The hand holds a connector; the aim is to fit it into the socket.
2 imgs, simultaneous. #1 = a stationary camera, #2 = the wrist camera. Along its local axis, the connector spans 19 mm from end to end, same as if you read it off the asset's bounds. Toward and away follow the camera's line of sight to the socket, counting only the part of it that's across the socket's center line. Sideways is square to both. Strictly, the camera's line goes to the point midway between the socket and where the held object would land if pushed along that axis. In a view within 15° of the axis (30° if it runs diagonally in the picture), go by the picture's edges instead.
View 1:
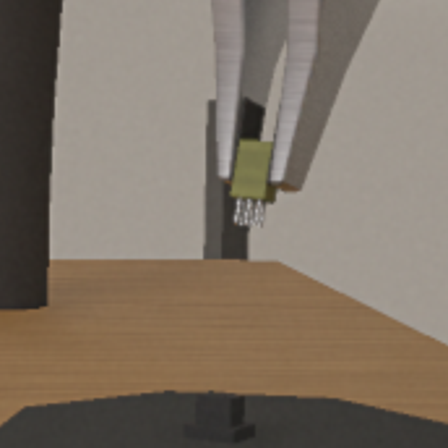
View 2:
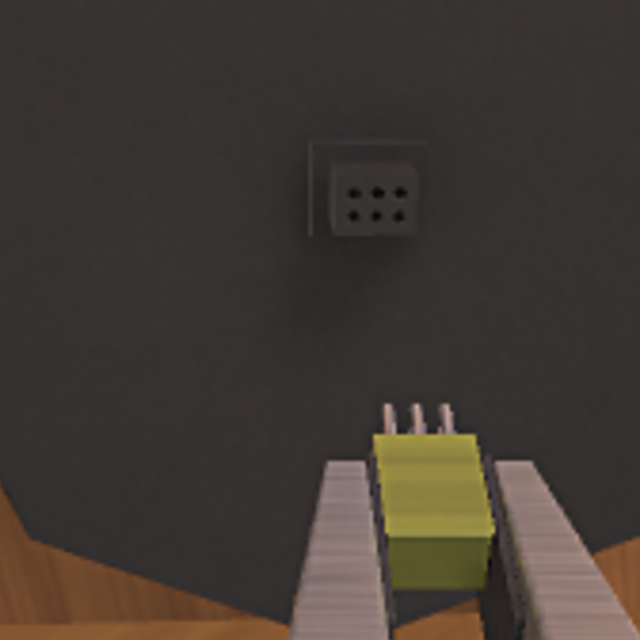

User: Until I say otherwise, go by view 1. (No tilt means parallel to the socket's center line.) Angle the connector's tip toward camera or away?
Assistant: away
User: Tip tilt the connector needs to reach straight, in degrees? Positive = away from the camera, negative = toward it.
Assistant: +11°
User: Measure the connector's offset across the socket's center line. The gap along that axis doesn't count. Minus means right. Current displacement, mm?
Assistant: -5 mm
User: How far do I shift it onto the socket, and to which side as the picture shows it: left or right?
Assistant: 5 mm to the left
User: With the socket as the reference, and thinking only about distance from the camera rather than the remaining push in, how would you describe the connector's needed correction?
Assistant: Closer to the camera
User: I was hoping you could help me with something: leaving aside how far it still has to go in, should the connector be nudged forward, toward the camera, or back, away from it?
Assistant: forward
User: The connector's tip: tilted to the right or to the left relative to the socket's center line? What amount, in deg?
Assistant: 8° left
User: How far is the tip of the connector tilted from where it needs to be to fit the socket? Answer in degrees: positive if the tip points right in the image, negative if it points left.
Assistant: -8°
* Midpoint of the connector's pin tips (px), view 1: (248, 225)
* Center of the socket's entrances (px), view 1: (220, 394)
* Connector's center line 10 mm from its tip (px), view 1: (255, 182)
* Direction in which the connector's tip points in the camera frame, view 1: [-0.17, 0.99, 0.00]
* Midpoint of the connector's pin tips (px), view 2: (414, 420)
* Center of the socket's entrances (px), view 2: (376, 205)
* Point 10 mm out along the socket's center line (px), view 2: (388, 229)
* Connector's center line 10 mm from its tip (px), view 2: (425, 490)
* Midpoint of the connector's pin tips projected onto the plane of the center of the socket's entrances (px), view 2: (365, 290)
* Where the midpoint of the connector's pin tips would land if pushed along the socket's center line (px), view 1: (244, 389)
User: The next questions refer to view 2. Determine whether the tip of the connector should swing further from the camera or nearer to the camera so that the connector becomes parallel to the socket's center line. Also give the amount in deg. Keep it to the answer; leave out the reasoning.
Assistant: 11° further
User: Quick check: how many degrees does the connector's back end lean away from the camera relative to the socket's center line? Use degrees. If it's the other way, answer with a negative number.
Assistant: 11
